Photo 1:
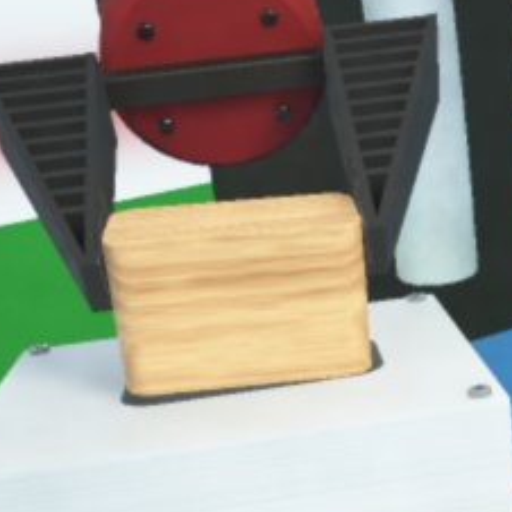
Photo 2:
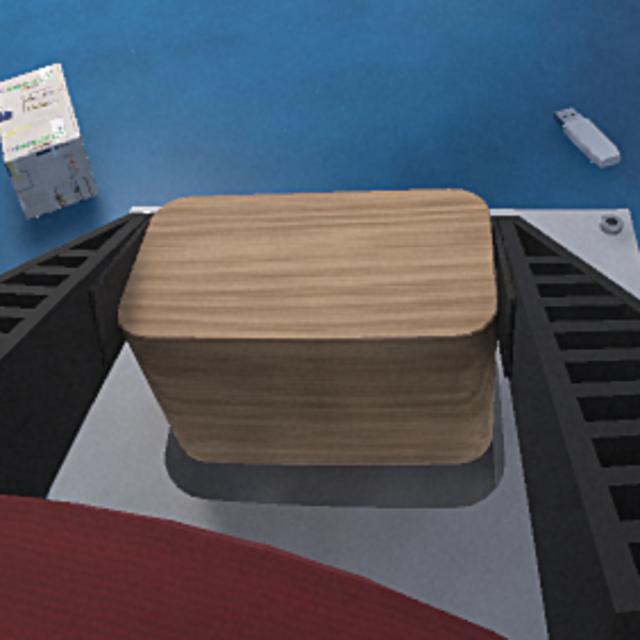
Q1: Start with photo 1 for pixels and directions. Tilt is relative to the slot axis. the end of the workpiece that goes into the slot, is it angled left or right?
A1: left
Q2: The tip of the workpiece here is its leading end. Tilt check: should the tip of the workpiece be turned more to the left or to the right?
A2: right
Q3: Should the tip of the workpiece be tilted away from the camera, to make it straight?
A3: No
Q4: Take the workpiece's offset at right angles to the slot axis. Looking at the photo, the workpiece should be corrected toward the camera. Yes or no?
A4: No
